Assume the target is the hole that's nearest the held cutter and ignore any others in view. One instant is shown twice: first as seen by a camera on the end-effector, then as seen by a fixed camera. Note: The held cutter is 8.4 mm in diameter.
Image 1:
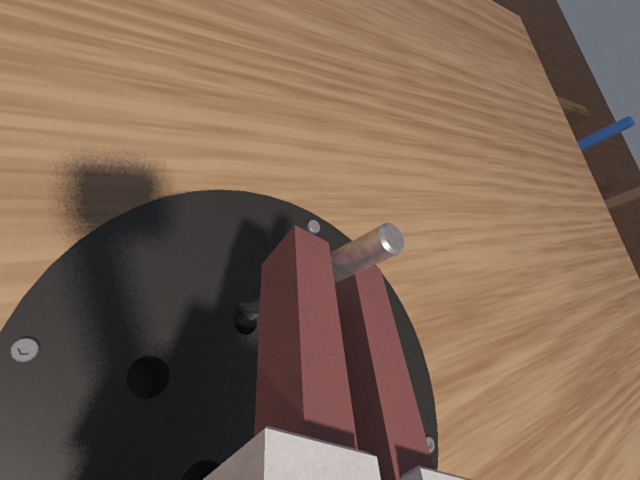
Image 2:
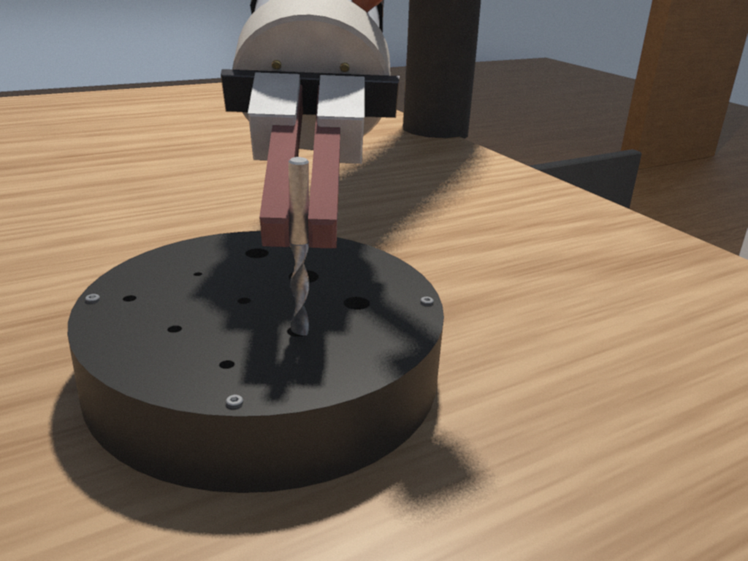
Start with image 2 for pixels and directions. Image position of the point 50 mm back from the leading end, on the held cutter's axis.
[299, 231]
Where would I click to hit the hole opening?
[297, 331]
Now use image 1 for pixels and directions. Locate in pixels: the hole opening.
[245, 322]
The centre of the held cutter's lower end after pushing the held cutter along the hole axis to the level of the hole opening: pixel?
[244, 312]
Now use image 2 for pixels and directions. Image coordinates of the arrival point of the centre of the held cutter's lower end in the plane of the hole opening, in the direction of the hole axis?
[299, 335]
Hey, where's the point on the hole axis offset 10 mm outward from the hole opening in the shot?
[297, 312]
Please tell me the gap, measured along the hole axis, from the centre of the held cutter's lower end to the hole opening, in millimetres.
1.8 mm
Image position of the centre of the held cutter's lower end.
[299, 332]
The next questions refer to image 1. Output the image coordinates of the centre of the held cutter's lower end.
[246, 311]
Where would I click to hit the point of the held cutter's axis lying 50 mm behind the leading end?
[320, 274]
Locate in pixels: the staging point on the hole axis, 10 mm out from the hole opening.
[257, 317]
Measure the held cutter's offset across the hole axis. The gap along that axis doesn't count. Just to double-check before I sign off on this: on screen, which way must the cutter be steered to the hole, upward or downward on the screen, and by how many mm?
Downward, 3.7 mm
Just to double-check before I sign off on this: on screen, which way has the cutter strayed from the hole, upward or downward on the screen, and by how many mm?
Upward, 3.7 mm
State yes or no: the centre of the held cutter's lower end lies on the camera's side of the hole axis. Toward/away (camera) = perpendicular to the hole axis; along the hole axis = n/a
No
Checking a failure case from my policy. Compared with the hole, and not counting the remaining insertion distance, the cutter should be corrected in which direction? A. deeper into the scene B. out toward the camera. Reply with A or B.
B
